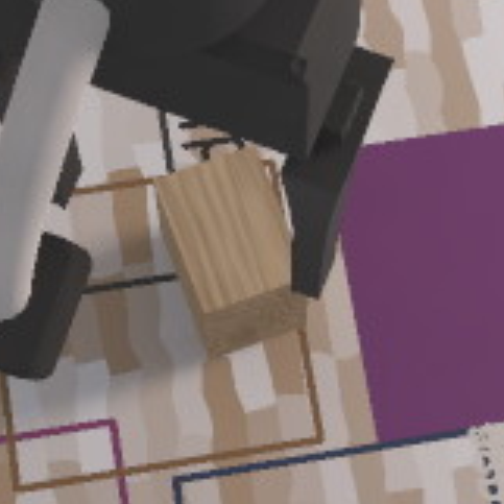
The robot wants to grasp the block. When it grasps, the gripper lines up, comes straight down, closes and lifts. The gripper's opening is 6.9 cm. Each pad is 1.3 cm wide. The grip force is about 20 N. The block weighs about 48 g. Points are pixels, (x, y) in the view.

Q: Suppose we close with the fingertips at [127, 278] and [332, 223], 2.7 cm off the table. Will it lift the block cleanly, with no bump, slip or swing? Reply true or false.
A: true
